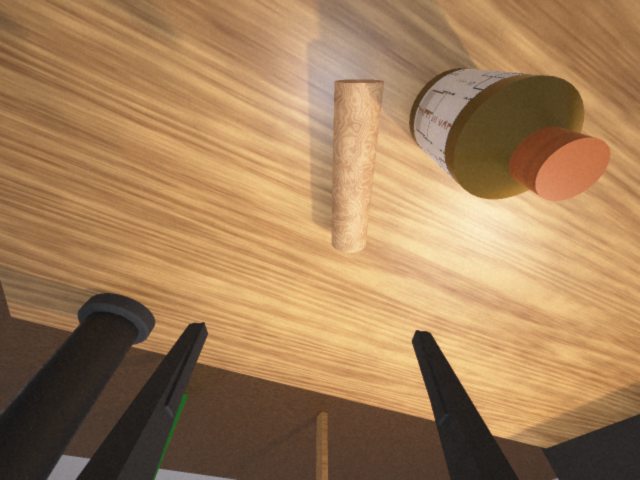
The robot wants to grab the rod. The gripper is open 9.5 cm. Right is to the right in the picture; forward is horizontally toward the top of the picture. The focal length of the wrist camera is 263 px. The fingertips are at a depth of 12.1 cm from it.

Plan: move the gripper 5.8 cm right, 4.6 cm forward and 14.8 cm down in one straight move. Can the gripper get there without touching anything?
No.

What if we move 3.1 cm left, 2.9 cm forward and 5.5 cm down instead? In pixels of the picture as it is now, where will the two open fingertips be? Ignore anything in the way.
(173, 213) and (341, 221)

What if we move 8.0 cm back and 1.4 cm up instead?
(231, 433) and (392, 438)

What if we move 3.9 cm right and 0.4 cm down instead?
(293, 320) and (493, 327)

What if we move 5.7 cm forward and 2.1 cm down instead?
(190, 194) and (426, 204)

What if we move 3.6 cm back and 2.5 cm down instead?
(235, 330) and (390, 335)

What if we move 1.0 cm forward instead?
(200, 312) and (418, 320)

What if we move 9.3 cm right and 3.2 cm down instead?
(396, 280) and (564, 287)

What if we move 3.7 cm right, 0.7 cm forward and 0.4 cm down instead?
(288, 310) and (494, 318)
